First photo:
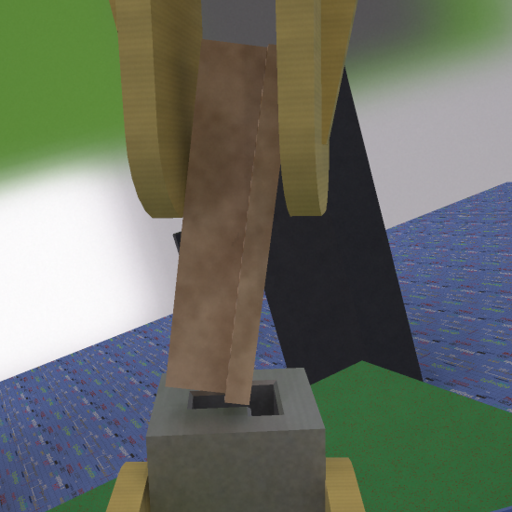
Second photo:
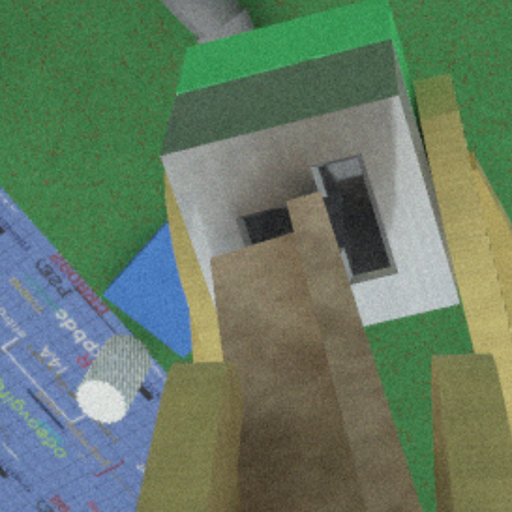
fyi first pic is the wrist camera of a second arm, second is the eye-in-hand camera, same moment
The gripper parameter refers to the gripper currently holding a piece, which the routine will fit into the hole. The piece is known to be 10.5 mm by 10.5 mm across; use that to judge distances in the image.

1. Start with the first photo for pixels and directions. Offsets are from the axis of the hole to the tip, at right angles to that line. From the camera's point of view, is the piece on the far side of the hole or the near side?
The near side

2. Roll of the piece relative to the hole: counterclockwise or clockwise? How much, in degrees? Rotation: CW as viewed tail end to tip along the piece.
1.1 degrees clockwise

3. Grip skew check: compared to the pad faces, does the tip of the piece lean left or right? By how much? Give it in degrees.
9.0 degrees left

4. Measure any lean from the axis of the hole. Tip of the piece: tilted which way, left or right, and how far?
8.7° to the left

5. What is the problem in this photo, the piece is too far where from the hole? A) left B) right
A

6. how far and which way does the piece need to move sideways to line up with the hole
3.4 mm right

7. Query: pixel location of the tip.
(207, 384)

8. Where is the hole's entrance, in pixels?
(234, 397)

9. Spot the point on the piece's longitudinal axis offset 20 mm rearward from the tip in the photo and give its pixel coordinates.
(225, 231)

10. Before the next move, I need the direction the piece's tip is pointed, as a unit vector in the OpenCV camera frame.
[-0.12, 0.98, 0.18]

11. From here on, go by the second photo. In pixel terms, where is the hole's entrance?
(312, 231)

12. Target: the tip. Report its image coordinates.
(276, 262)

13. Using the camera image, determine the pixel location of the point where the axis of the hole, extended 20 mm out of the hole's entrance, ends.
(310, 376)

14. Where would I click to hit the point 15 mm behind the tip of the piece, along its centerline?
(299, 364)

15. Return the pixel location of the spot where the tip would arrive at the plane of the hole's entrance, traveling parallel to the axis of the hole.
(277, 248)

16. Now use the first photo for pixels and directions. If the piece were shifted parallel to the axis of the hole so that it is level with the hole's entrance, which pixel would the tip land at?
(208, 401)

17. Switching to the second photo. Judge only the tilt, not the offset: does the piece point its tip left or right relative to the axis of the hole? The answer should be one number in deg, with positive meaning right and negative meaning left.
-8.4
